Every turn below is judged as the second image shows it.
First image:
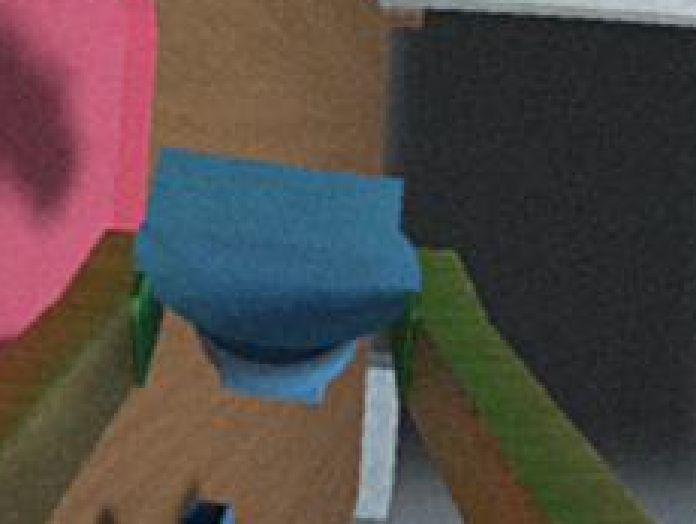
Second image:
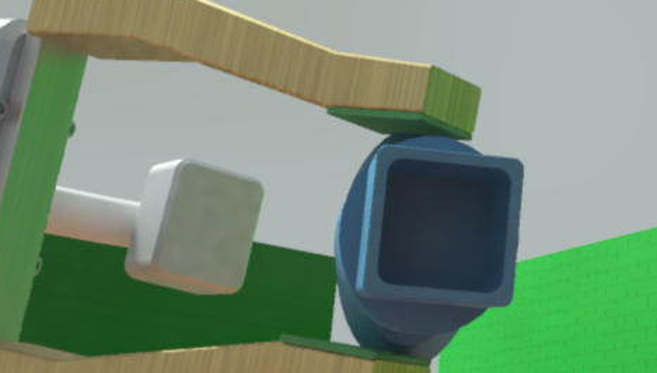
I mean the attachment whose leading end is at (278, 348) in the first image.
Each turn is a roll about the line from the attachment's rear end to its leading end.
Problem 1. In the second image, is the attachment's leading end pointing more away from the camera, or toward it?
toward
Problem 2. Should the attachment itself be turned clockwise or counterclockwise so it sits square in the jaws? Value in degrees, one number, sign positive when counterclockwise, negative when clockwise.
-5
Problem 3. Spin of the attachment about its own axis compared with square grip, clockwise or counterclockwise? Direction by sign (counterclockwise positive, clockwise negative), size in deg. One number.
+5
